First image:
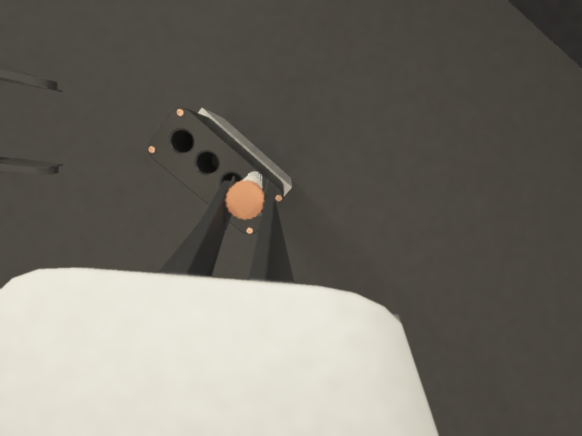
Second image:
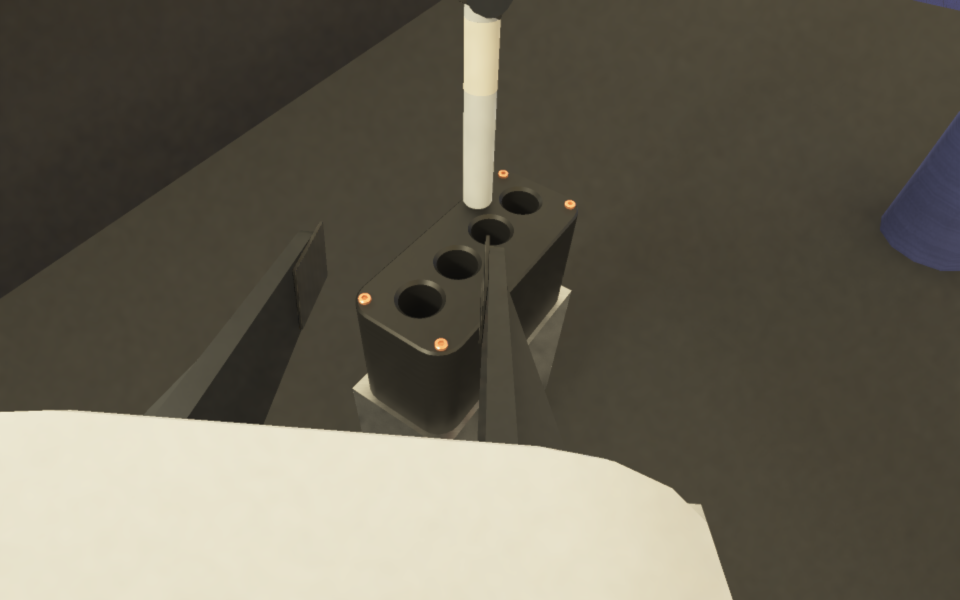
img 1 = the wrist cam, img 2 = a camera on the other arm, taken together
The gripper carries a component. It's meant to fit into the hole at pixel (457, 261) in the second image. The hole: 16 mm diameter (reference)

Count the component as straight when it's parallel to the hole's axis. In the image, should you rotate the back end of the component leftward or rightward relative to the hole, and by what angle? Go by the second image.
Rightward, 1.6°
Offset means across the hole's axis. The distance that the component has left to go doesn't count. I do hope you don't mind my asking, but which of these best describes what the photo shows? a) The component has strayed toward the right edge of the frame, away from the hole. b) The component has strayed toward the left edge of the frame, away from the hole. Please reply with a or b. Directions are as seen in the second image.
a
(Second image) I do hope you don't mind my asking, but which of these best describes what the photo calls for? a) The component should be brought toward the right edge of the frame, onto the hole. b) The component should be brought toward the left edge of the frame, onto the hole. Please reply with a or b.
b
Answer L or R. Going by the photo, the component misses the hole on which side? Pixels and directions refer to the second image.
R
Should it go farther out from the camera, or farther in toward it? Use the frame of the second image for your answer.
Farther in toward the camera, 36 mm.
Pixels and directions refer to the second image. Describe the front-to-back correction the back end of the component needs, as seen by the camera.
Leaning toward the camera
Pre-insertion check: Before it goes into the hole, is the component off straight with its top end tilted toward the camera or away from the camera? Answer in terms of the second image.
Its top end is tilted 4.0° away from the camera.
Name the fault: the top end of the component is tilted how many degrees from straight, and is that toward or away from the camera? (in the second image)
4.0 degrees away from the camera
